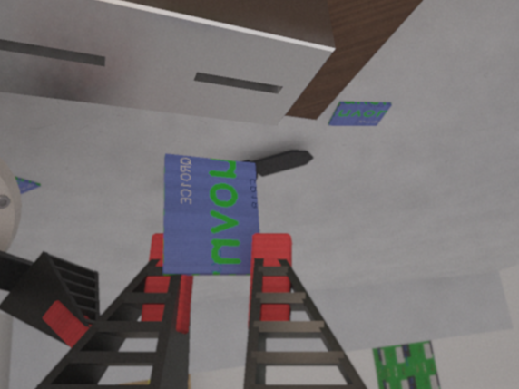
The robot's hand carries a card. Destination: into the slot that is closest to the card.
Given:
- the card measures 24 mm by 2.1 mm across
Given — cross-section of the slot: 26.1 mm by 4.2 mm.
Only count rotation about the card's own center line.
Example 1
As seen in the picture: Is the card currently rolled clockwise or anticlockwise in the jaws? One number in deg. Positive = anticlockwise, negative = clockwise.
-24

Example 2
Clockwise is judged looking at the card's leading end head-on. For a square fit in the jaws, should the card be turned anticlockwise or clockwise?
Clockwise

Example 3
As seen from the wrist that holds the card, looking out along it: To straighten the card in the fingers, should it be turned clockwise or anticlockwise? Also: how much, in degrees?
24 deg anticlockwise

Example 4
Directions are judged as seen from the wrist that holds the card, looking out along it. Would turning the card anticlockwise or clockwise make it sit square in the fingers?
Anticlockwise
